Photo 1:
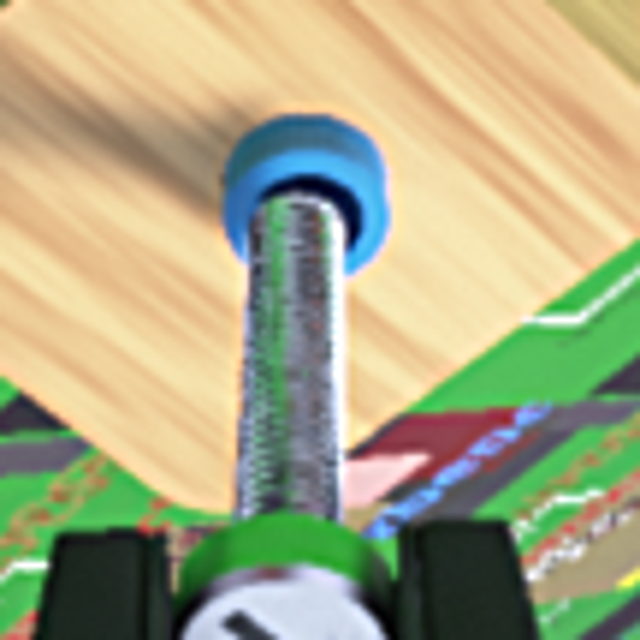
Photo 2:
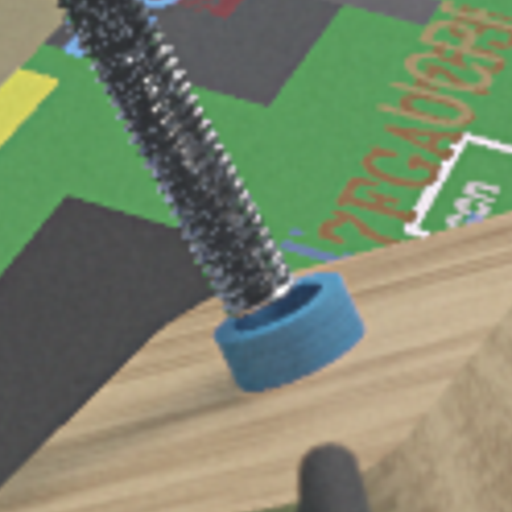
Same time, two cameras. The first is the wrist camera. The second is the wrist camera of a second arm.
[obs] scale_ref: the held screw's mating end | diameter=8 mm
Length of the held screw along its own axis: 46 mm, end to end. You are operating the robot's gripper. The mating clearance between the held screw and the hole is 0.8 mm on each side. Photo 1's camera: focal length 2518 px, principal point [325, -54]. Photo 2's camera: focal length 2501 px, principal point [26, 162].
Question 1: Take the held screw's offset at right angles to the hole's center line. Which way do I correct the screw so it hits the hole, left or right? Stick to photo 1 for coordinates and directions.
right
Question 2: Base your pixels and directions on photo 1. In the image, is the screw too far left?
Yes
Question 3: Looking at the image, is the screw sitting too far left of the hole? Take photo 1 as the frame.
Yes
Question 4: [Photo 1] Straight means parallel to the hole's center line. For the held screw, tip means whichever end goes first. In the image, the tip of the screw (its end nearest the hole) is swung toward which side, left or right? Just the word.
right
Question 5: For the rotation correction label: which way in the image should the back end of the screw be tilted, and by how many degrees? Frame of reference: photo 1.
Right, 2°
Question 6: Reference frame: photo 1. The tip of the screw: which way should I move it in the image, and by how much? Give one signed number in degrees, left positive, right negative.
2°
